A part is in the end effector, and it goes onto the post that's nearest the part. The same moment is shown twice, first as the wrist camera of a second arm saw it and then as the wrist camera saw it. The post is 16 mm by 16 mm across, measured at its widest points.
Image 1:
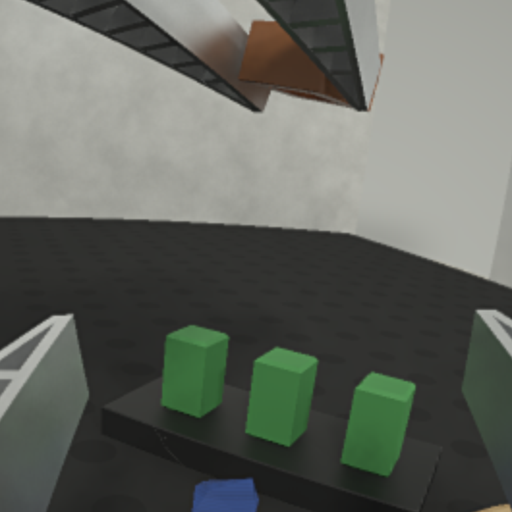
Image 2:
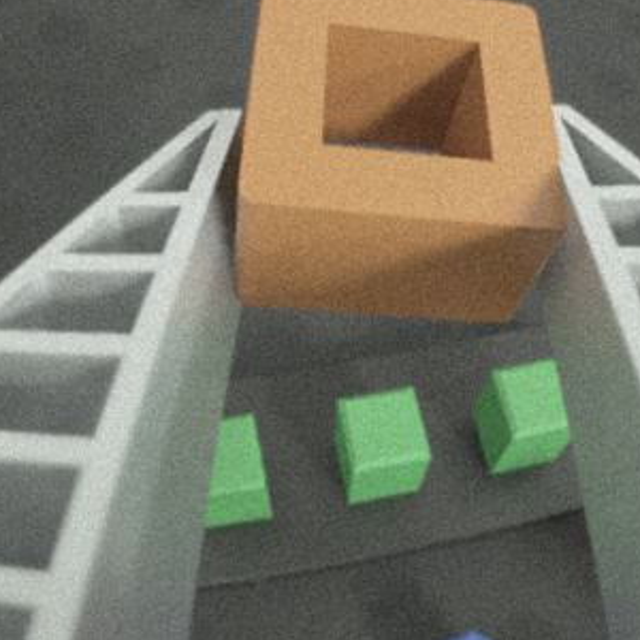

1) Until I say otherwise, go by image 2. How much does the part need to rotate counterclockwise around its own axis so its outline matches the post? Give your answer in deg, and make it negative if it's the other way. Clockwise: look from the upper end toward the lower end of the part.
12
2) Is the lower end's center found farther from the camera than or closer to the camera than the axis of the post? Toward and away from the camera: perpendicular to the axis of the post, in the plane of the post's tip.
Closer
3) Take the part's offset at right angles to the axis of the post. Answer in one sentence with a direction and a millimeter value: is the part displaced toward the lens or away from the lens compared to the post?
It is displaced 2.2 mm toward the lens.
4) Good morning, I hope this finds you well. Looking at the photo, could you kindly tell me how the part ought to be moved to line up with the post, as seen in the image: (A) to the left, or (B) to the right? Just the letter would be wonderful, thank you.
B
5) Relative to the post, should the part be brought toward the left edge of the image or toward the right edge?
It should be brought toward the right edge.
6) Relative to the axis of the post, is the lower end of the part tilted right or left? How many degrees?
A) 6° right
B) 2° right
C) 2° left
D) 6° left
D
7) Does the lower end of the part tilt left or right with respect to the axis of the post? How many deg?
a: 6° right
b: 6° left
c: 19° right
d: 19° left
b
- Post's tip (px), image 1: (287, 357)
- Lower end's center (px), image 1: (305, 95)
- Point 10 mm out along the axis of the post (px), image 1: (291, 327)
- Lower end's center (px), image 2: (375, 198)
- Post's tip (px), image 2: (383, 426)
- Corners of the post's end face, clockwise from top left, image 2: (344, 402), (408, 390), (423, 451), (358, 463)
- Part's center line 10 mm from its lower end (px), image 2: (390, 145)
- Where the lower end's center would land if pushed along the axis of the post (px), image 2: (350, 431)
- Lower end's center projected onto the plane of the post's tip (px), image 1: (268, 351)
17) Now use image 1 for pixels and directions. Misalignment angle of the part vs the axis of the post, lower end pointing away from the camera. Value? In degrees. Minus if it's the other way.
2
